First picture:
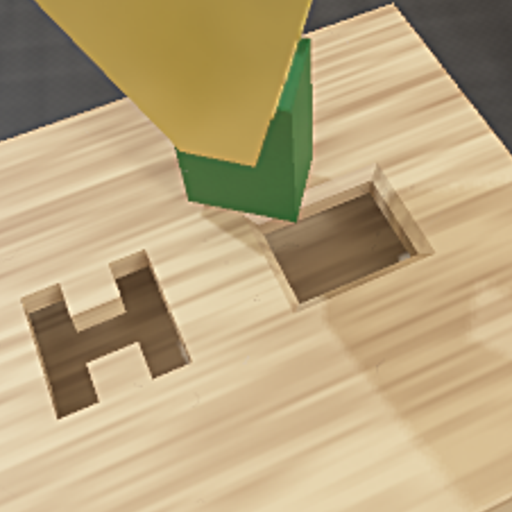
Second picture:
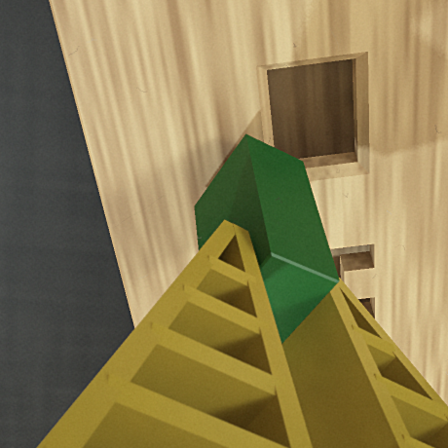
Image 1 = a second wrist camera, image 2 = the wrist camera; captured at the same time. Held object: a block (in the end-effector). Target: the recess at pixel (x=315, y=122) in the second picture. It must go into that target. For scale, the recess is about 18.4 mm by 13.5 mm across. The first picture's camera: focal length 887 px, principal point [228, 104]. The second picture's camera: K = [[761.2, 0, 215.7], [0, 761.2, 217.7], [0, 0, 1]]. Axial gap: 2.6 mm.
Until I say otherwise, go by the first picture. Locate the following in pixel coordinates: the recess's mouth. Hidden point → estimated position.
[337, 233]

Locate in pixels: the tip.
[251, 179]

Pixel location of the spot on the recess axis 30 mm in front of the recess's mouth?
[350, 100]

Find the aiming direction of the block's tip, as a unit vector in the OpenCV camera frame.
[0.08, 0.56, 0.82]

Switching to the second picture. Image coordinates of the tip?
[247, 183]

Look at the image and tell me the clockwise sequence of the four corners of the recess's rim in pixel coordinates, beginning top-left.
[267, 74], [357, 62], [359, 166], [277, 177]

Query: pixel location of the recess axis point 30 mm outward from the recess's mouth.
[348, 237]

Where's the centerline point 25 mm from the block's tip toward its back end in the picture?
[268, 291]

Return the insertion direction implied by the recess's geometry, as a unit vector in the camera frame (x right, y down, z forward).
[-0.03, -0.58, 0.81]

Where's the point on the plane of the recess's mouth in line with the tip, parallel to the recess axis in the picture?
[246, 174]

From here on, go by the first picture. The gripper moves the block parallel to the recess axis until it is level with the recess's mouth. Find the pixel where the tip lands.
[251, 189]

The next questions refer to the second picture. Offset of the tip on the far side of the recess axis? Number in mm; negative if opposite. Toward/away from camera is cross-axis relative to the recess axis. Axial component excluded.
7.0

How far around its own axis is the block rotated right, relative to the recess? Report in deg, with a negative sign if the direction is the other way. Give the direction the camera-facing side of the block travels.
38

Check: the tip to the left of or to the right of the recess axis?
left

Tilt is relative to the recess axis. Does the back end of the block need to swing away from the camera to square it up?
No
